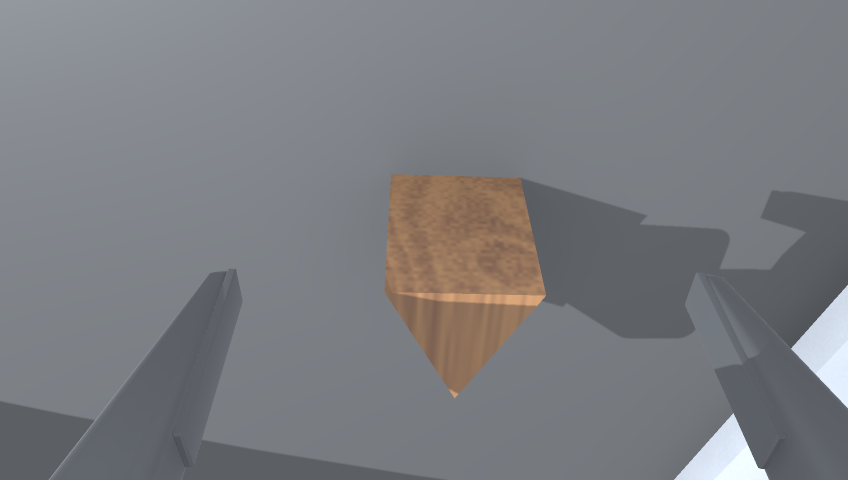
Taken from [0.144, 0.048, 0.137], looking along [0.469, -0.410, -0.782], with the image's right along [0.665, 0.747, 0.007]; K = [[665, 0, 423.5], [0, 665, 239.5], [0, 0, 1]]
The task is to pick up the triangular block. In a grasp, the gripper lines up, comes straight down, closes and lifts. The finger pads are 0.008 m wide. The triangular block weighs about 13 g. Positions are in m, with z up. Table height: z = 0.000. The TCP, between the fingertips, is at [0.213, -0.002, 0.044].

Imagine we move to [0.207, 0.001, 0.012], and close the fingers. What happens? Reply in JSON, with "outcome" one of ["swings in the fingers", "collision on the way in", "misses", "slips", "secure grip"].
{"outcome": "misses"}
